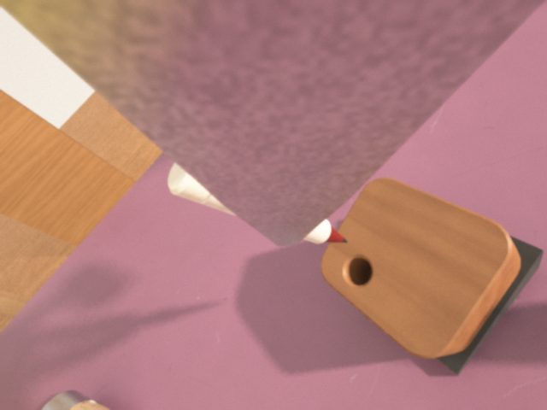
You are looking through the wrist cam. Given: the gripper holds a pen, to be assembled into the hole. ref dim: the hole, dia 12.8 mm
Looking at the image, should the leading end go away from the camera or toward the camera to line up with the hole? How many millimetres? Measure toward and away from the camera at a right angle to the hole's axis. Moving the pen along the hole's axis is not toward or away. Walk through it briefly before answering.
Leading end at (346, 241), hole at (357, 270)
Gap along the axis ≈ 9.6 mm
Pushed straight in, it lands at (356, 245)
Its miss has a component of 8.8 px away from the camera
Scale that way ≈ 2.01 px/mm
Offset = 8.8 / 2.01 = 4.4 mm
Answer: toward, 4.4 mm
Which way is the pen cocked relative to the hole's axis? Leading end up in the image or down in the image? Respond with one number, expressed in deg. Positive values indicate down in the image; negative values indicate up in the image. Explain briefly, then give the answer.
Leading end at (346, 241)
50 mm back along its center line: (273, 211)
If it were straight, that would be at (273, 211)
The difference has a component of 0.8 px down in the image
At about 3.0 px/mm, that's 0.8 / 3.0 = 0.3 mm
Its rear end leans asin(0.3 / 50) = 0° that way
Answer: 0
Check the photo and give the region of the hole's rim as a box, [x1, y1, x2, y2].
[344, 257, 370, 285]
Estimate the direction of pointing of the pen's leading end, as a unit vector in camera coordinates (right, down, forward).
[0.66, 0.29, 0.70]
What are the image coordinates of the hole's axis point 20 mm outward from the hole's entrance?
(334, 264)
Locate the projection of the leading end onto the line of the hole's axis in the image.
(347, 267)
